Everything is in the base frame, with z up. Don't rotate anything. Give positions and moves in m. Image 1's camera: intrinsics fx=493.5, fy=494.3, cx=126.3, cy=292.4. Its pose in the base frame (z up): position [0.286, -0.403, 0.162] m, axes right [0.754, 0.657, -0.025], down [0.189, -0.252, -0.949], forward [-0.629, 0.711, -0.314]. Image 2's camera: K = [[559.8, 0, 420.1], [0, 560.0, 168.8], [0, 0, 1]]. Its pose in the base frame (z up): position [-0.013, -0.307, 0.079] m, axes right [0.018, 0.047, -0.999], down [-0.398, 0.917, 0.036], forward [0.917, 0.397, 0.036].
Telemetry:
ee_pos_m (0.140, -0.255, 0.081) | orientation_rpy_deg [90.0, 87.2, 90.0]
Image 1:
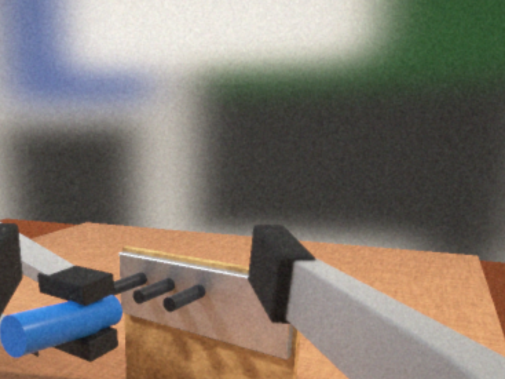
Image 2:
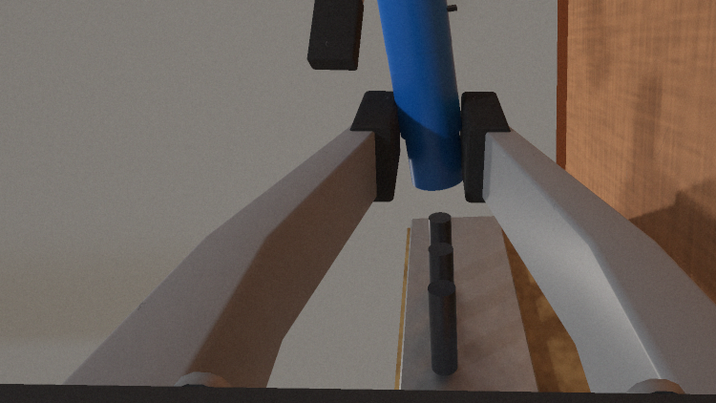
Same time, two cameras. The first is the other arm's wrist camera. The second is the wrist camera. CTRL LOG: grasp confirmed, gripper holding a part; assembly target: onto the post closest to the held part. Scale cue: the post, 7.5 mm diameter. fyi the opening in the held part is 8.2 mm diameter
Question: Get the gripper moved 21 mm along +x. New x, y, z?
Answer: (0.161, -0.255, 0.081)
